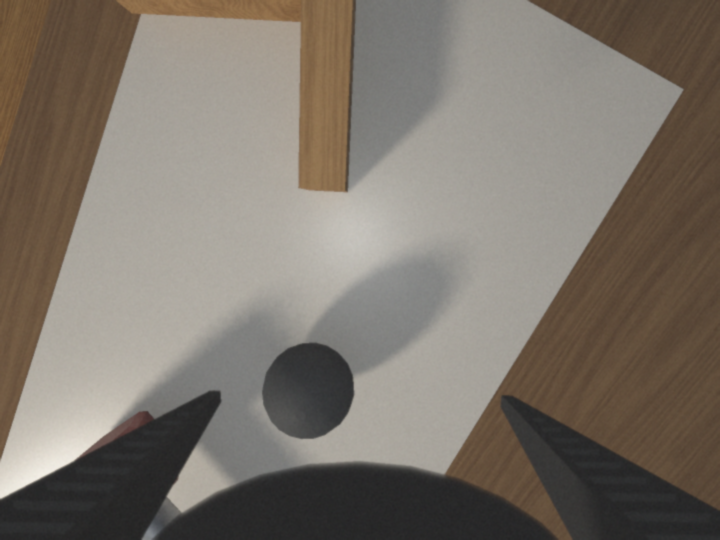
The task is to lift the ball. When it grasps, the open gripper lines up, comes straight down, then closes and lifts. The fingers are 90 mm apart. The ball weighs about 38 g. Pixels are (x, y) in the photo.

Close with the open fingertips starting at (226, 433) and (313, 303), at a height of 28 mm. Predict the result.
It slips out as the fingers close.
